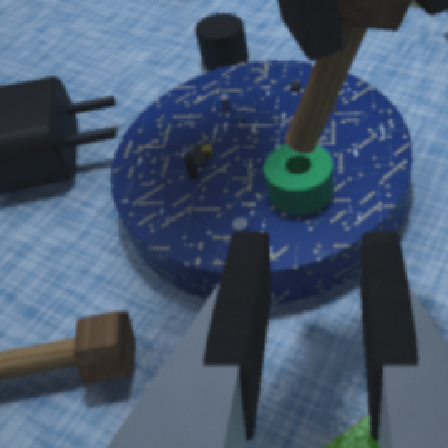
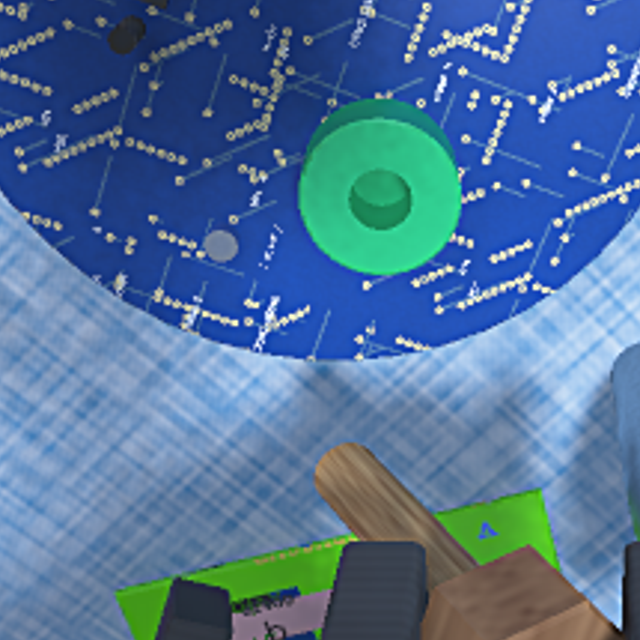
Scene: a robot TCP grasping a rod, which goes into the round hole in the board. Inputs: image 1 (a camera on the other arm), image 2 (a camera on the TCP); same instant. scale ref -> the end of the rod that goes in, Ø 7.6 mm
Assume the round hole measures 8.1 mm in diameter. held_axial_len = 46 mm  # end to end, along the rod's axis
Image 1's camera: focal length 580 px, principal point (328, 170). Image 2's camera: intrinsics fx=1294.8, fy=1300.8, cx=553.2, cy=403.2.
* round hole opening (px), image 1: (298, 164)
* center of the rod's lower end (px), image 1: (300, 143)
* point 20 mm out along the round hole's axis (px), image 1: (292, 114)
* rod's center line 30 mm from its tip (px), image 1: (347, 31)
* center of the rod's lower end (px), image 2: (344, 472)
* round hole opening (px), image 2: (380, 200)
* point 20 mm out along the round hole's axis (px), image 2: (380, 253)
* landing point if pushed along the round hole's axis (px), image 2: (350, 361)
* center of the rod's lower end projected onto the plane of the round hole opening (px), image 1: (308, 223)
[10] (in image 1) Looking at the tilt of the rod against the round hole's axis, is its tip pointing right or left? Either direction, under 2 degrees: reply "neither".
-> left
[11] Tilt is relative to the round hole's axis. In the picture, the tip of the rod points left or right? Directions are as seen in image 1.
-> left
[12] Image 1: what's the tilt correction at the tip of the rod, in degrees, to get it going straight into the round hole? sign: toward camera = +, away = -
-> -7°
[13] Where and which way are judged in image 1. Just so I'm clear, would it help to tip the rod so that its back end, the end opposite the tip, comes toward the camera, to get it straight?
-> Yes
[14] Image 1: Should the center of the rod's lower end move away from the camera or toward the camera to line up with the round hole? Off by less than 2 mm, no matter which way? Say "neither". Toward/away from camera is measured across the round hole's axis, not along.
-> away
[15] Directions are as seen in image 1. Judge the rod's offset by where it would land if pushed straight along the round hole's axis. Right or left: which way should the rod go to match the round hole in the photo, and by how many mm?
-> Left, 1.1 mm
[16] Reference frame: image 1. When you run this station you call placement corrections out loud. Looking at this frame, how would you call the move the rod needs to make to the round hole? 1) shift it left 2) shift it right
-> 1
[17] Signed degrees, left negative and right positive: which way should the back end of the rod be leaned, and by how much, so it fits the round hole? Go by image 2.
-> -24°
